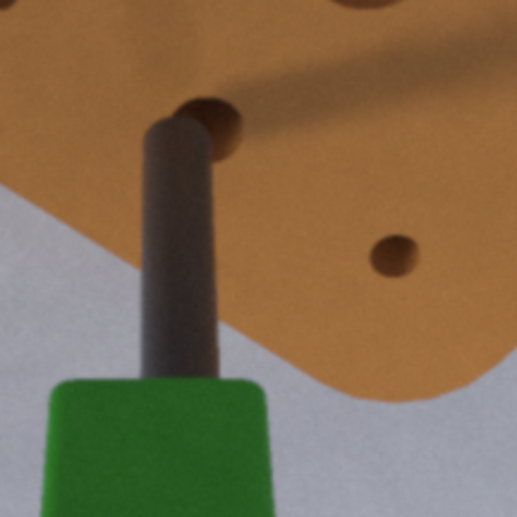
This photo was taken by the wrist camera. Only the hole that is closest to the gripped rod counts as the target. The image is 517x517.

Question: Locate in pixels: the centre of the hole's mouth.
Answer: (206, 130)
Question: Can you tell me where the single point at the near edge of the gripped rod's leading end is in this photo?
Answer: (175, 115)
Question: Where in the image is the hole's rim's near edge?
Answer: (205, 96)
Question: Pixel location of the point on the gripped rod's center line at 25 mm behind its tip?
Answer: (179, 331)
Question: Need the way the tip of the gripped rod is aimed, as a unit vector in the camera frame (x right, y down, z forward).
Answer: [-0.01, -0.62, 0.78]
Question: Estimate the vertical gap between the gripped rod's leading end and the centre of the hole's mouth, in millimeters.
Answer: 2.8 mm
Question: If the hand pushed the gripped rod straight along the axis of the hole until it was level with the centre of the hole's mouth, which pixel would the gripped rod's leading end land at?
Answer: (176, 128)
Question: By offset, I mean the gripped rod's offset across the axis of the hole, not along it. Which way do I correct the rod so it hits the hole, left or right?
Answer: right
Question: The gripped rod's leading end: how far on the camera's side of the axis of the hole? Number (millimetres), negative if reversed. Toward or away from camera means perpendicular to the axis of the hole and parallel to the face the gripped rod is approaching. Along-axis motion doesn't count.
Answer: 0.3
